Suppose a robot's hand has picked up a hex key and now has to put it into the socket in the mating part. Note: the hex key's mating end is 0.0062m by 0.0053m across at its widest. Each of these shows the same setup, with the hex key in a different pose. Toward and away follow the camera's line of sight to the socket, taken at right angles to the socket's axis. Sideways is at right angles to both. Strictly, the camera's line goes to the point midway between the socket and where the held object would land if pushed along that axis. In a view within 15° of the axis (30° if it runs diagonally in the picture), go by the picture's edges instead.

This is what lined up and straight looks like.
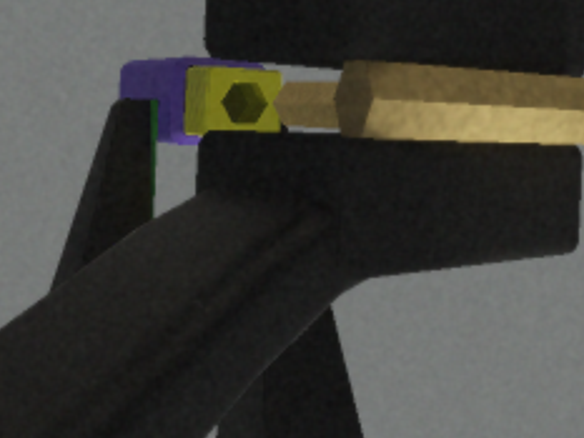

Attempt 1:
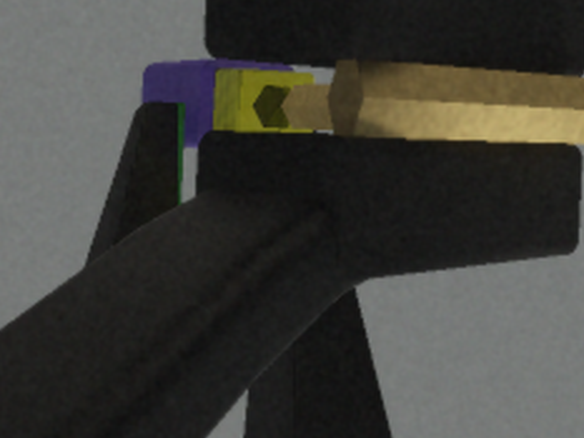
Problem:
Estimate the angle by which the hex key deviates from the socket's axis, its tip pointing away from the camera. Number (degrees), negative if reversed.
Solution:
1.5
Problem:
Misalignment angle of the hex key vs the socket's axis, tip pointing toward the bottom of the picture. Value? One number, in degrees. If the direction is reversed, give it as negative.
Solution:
0.4
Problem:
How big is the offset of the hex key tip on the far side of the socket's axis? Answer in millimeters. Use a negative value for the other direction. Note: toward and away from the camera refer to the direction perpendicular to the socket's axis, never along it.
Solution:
0.0
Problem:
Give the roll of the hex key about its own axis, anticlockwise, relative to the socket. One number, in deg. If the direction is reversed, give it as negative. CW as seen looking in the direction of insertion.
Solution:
0.0
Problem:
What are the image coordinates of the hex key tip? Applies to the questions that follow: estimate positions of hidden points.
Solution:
(304,107)
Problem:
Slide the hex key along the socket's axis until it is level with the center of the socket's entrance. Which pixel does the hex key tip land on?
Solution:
(276,106)
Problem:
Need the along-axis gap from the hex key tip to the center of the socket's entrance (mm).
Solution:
8.7 mm

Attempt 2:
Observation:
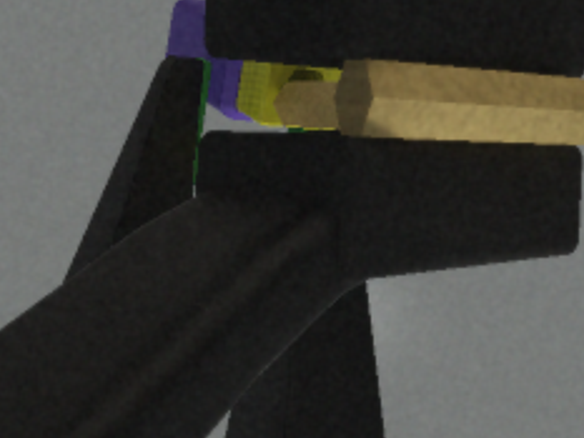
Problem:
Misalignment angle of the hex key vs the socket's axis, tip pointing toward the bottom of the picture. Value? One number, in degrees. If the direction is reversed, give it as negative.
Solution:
11.3
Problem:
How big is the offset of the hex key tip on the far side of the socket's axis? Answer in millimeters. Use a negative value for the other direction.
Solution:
-0.5
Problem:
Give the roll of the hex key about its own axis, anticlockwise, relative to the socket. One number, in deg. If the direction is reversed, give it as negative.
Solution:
1.4
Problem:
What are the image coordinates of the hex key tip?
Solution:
(295,104)
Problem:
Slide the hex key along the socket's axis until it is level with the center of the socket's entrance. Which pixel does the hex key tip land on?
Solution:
(293,103)
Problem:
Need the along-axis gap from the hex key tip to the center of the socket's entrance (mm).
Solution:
0.6 mm
